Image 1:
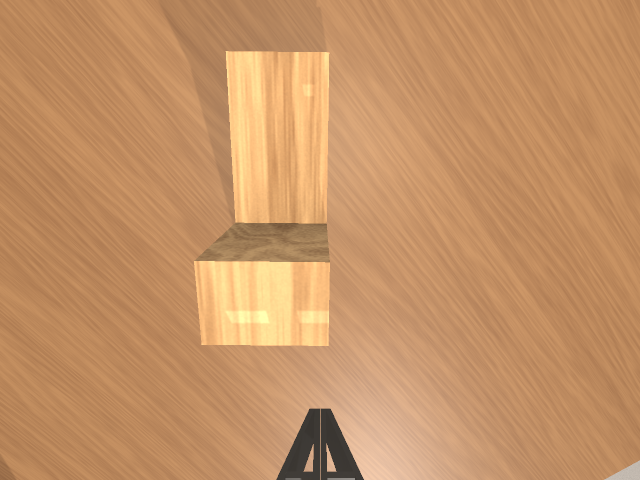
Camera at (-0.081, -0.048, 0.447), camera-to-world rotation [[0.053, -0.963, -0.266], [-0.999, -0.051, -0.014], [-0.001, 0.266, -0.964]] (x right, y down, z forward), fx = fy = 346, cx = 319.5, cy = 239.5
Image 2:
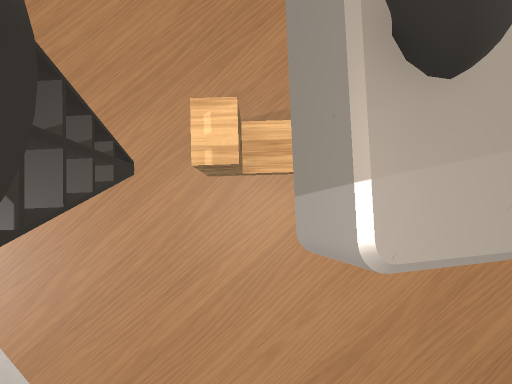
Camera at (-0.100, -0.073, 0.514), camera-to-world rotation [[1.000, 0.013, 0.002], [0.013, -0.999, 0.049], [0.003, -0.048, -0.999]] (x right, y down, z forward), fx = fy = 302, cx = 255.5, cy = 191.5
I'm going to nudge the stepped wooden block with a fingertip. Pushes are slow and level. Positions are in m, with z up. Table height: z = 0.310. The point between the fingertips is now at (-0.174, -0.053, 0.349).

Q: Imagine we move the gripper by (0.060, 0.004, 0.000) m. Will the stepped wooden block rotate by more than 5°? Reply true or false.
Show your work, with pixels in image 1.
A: The push goes from (320, 423) to (317, 257).
In image 1, it goes mostly up.
The center of mass is at (278, 222). Projected to the push's height, it's at (271, 235).
The push's line passes right of the center of mass.
Pushing up, right of the center of mass, turns it counterclockwise.
Answer: true
